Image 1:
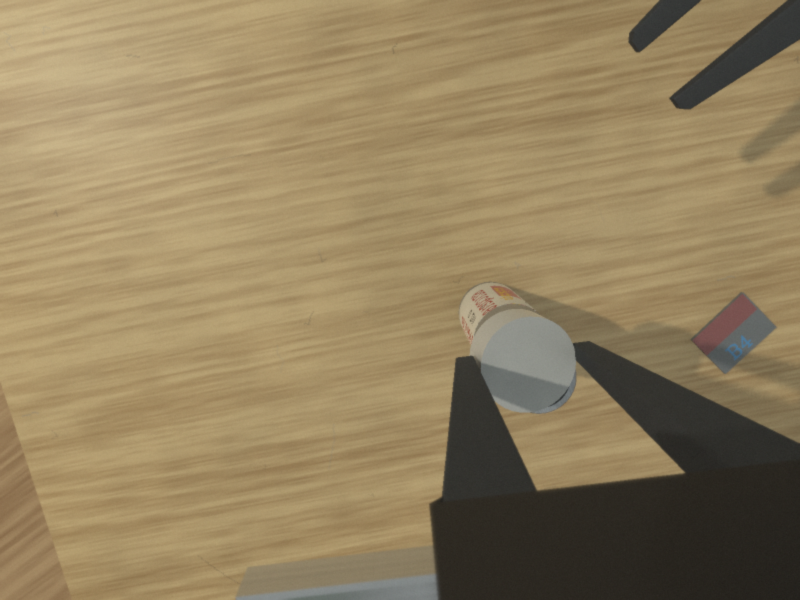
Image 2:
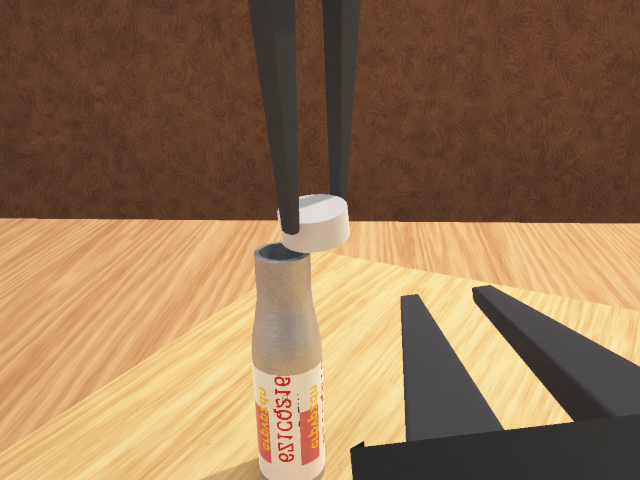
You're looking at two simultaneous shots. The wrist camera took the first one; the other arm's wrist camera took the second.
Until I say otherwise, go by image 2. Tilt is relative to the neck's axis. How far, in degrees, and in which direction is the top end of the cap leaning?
5° to the left

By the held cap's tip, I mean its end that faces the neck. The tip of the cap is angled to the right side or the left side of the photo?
It is angled to the right side.

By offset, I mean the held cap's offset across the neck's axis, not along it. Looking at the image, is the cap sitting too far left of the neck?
No

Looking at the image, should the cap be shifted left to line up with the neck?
Yes

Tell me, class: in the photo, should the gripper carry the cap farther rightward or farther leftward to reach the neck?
It should carry it farther leftward.

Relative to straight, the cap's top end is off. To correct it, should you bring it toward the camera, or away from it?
away

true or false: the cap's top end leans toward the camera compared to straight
true
